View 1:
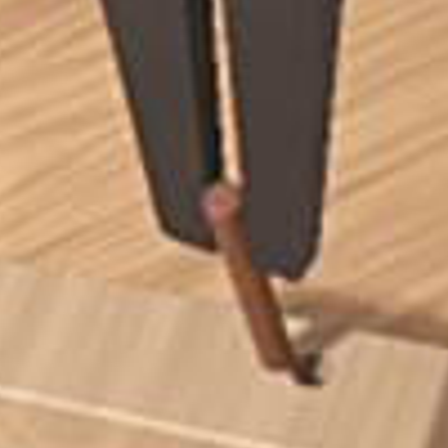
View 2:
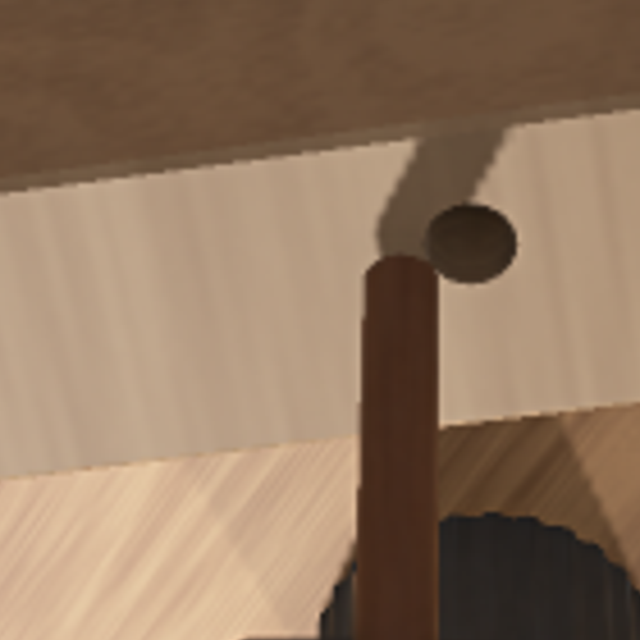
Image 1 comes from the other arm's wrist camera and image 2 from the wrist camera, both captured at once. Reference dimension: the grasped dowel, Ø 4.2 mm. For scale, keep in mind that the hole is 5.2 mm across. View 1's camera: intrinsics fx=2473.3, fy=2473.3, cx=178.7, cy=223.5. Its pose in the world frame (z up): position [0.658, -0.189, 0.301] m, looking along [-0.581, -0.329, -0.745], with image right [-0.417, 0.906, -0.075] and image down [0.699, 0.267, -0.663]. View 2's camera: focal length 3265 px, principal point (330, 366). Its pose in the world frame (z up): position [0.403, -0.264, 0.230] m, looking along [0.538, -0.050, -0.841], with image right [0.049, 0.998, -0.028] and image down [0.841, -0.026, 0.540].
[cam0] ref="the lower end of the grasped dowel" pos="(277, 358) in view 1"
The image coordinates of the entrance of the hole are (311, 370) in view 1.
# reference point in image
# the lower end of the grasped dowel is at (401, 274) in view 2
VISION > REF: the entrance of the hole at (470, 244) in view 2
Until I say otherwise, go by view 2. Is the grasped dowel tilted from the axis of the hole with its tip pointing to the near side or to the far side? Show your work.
Tip at (401, 274)
20 mm back along its center line: (397, 551)
If it were straight, that would be at (397, 480)
The difference has a component of 77.9 px to the far side
At about 16.14 px/mm, that's 77.9 / 16.14 = 4.8 mm
Its back end leans asin(4.8 / 20) = 14° that way, so its tip points to the near side
Answer: Near side

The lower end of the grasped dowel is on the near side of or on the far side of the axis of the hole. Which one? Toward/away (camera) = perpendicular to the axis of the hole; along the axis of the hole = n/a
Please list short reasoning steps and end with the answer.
View 2: tip at (401, 274), hole at (470, 244)
View 1: tip at (277, 358), hole at (311, 370)
Let g be the gap along the axis, d the offset away from view 2's camera, and s the offset to the right in view 2
s ≈ -3.8 mm
In view 2 it looks 1.6 mm out along the axis: 0.51 g + 0.86 d + 0.02 s = 1.6
In view 1 it looks 1.6 mm out along the axis: 0.62 g - 0.7 d - 0.36 s = 1.6
Solving: g = 1.5 mm, d = 1.0 mm
Answer: Far side
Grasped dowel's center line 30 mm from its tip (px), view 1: (236, 237)
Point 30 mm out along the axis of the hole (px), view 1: (302, 198)
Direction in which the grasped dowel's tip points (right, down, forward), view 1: [0.18, 0.48, 0.86]
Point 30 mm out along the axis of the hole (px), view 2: (475, 563)
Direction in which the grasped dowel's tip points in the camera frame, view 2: [0.03, -0.73, 0.69]
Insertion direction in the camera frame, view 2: [0.03, -0.54, 0.84]
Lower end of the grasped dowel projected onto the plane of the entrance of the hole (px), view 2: (401, 260)
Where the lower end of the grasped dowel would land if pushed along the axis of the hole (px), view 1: (278, 366)

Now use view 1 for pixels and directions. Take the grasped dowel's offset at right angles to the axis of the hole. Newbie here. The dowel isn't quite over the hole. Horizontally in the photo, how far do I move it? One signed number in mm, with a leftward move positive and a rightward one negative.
-3.9 mm
